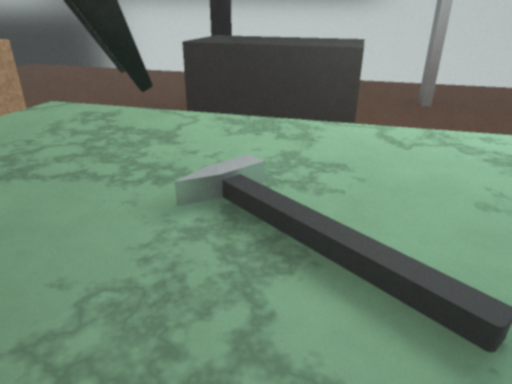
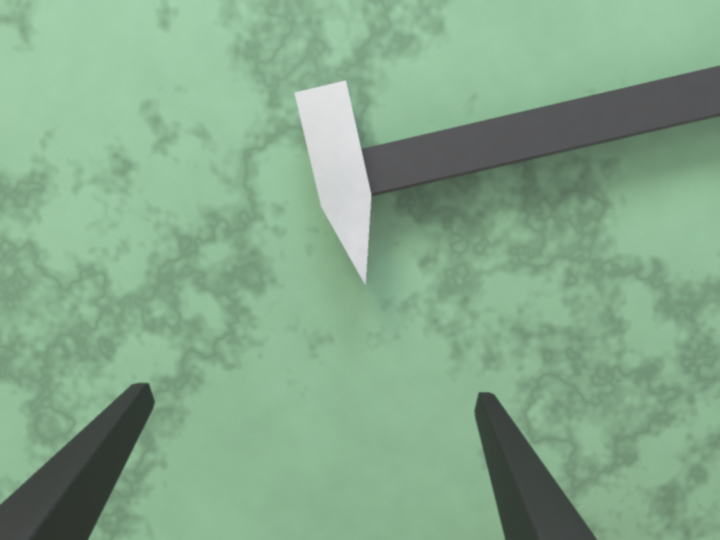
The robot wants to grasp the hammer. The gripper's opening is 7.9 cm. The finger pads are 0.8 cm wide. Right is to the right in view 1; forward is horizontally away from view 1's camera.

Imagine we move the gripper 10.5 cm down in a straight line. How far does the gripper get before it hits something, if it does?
About 9.9 cm
